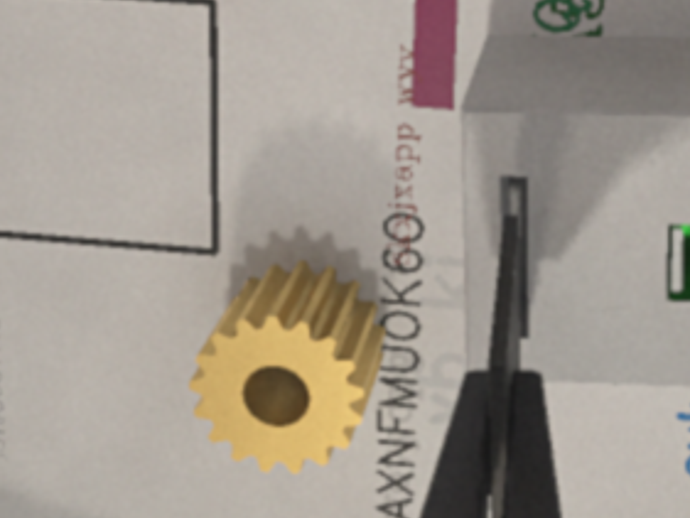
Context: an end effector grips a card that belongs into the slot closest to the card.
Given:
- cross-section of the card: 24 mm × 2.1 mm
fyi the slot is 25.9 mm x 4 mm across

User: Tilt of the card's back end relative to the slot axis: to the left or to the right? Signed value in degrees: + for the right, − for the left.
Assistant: 3
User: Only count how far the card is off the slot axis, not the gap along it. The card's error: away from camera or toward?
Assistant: Away from the camera.
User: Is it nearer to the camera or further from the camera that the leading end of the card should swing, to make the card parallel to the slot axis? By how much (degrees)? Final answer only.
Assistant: 4 degrees further
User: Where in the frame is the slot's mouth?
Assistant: (514, 258)
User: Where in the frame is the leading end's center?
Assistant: (512, 288)
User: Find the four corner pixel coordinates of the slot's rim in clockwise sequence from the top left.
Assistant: (499, 175), (527, 176), (528, 339), (501, 338)
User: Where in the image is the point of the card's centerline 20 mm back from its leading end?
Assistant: (504, 383)
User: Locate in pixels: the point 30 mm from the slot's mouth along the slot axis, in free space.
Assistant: (493, 385)
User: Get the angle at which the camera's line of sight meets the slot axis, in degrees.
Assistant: 29
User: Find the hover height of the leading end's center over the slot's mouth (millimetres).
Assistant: 4.2
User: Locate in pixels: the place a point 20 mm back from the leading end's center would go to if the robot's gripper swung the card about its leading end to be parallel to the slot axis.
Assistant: (498, 373)
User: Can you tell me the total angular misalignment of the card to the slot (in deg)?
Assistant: 4
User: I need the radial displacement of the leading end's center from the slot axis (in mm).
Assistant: 2.4
